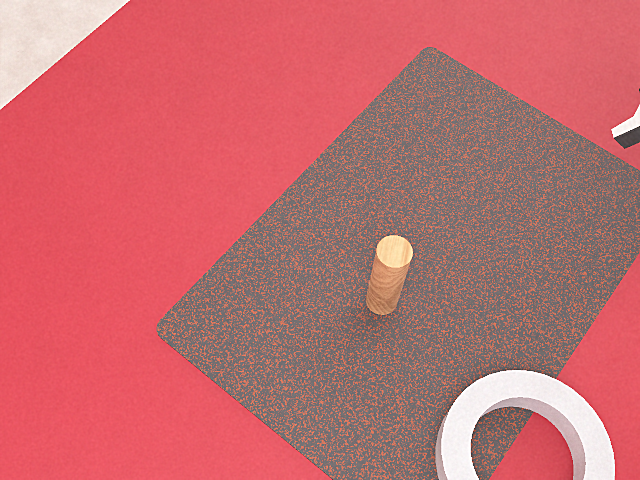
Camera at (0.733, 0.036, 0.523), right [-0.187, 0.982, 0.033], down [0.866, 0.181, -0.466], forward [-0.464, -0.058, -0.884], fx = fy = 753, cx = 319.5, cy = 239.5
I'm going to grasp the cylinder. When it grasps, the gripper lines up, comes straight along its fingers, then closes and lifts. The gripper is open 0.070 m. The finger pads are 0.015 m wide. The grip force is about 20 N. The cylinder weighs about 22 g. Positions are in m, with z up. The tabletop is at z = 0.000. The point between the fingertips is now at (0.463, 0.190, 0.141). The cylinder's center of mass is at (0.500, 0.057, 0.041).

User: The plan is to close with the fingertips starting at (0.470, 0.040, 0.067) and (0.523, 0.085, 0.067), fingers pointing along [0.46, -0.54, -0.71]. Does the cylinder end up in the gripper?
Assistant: Yes.
